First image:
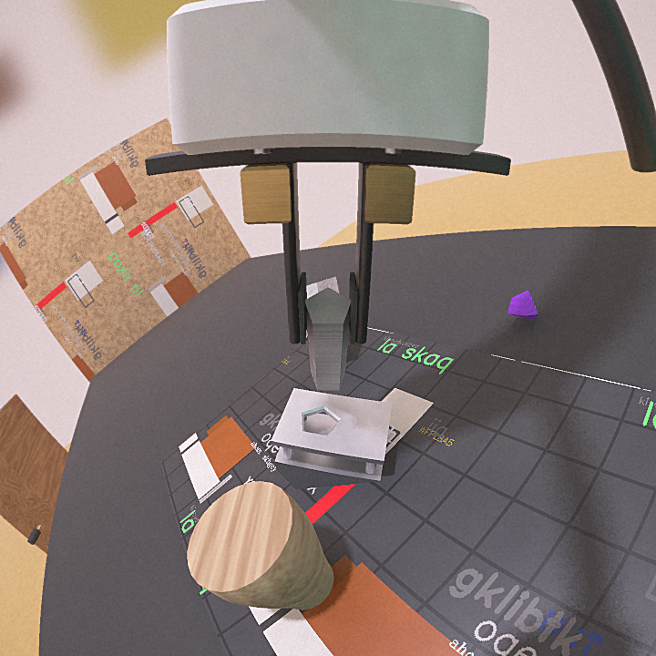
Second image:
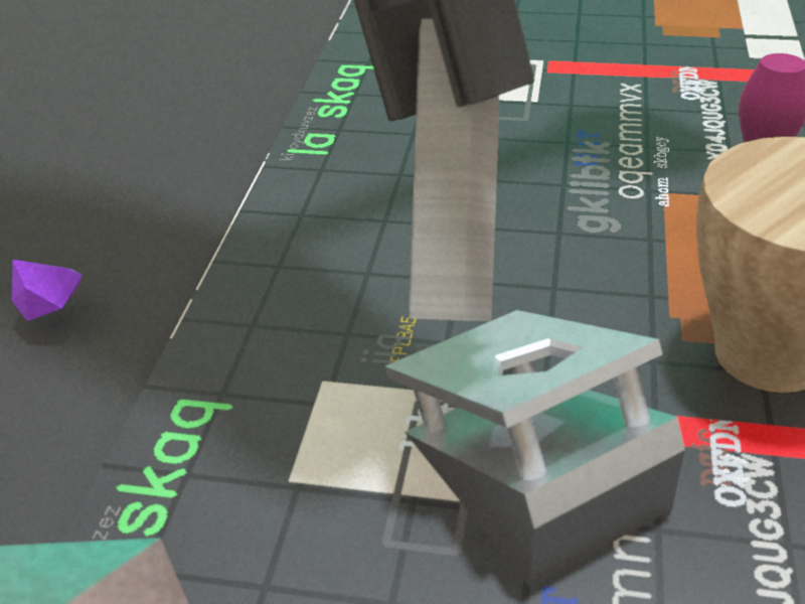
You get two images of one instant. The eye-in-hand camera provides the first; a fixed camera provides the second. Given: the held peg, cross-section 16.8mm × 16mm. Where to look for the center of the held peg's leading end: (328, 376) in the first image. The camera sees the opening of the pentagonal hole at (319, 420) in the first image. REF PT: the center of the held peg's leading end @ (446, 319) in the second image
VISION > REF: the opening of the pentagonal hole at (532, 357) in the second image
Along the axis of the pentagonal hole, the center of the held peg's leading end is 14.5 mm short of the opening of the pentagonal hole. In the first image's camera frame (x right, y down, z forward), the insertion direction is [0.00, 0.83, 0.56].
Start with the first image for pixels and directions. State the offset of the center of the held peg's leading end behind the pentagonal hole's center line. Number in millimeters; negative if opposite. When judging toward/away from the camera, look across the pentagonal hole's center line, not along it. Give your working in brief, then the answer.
The first image: leading end at (328, 376), pentagonal hole at (319, 420)
The second image: leading end at (446, 319), pentagonal hole at (532, 357)
Let g be the gap along the axis, d the offset away from the first image's camera, and s the offset to the right in the first image
s ≈ 4.5 mm
In the first image it looks 21.1 mm out along the axis: 0.66 g + 0.75 d - 0.01 s = 21.1
In the second image it looks 11.4 mm out along the axis: 0.95 g - 0.22 d + 0.23 s = 11.4
Solving: g = 14.5 mm, d = 15.4 mm
Answer: 15.4
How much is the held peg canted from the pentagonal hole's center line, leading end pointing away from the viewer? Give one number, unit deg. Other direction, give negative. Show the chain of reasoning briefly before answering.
If it were straight, the held peg would be seen about 48° from end-on
It's seen about 26° from end-on
Its back end leans 48 - 26 = 22° toward the viewer, so its leading end points away from the viewer
Answer: 22
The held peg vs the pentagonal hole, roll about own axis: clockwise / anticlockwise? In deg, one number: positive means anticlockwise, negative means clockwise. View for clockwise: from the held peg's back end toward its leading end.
13
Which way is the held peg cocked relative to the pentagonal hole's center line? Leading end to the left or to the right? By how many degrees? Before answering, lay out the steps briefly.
Leading end at (328, 376)
50 mm back along its center line: (328, 317)
If it were straight, that would be at (328, 284)
The difference has a component of 0.9 px to the left
At about 2.59 px/mm, that's 0.9 / 2.59 = 0.3 mm
Its back end leans asin(0.3 / 50) = 0° that way
Answer: 0°
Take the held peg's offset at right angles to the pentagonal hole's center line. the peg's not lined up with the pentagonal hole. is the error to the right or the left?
to the right
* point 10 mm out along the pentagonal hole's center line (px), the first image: (319, 406)
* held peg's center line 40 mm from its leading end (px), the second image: (453, 114)
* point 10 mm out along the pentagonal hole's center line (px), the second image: (520, 312)
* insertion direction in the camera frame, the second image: [0.27, 0.93, 0.23]
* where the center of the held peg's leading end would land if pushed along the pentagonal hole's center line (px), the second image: (465, 386)
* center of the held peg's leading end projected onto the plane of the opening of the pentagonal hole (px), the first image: (328, 397)
